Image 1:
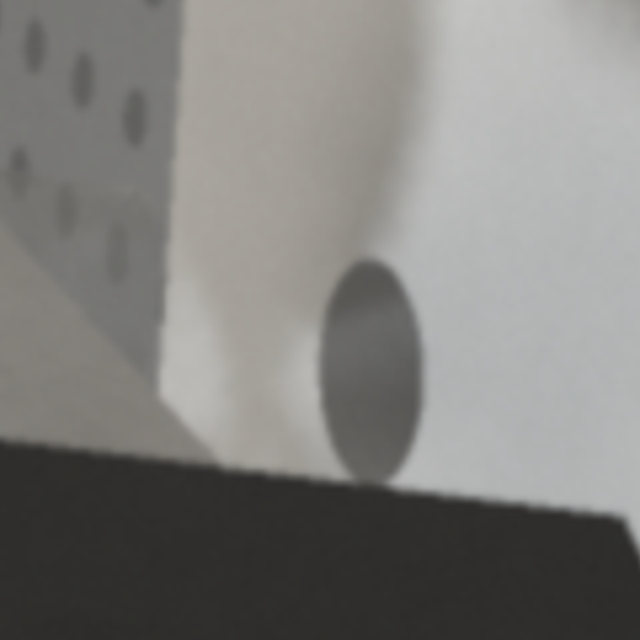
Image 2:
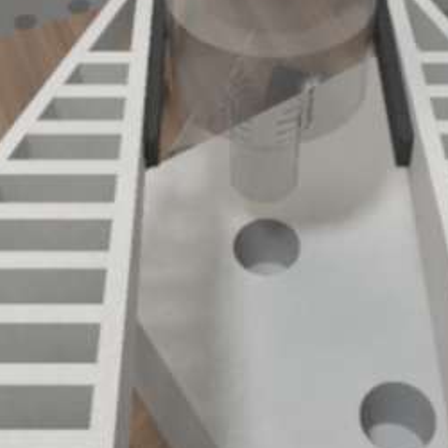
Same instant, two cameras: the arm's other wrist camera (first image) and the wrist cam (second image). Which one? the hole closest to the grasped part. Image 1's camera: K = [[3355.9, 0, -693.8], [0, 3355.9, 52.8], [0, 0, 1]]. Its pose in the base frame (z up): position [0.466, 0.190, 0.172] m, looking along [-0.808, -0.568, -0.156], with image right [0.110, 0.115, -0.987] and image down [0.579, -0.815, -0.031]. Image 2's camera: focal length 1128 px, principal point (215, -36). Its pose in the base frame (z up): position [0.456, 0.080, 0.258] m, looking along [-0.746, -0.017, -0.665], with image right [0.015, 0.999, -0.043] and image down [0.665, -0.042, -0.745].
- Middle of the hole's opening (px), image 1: (369, 372)
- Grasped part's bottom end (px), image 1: (125, 296)
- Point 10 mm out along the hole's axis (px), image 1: (187, 369)
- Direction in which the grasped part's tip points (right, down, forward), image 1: [0.99, 0.13, 0.09]
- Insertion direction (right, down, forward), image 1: [0.99, 0.03, 0.16]
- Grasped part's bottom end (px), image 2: (263, 178)
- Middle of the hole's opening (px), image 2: (266, 246)
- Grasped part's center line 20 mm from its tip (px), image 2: (266, 91)
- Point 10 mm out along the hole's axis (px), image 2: (265, 212)
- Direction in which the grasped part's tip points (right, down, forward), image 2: [0.00, 0.81, 0.58]
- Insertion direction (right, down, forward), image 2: [0.04, 0.75, 0.67]
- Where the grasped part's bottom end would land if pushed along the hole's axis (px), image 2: (264, 218)
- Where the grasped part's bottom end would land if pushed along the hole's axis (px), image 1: (328, 301)

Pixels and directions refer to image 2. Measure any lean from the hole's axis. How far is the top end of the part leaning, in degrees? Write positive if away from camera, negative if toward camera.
+6°

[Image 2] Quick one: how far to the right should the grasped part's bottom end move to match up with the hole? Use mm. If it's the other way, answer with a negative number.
0.2

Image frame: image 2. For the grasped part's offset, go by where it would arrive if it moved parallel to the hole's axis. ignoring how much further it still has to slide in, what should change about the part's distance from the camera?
make it closer

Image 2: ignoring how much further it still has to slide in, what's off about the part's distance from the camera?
it's too far

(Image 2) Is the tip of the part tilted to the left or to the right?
The tip is tilted to the left.

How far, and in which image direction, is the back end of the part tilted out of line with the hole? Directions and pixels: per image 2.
2° to the right

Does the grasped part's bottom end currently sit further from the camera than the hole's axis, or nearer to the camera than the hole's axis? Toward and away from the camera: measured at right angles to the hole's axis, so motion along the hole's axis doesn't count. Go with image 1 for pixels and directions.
Further
